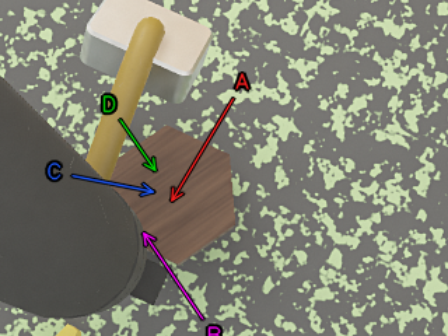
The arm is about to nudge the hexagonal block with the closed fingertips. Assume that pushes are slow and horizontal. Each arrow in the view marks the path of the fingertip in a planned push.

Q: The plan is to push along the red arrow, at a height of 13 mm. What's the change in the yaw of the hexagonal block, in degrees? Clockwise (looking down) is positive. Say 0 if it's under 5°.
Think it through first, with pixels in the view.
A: The push goes from (233, 98) to (172, 200).
In the view, it goes mostly down.
The center of mass is at (173, 197).
The push's line passes through the center of mass.
Pushing down, through the center of mass, slides it with almost no turn.
Answer: 0
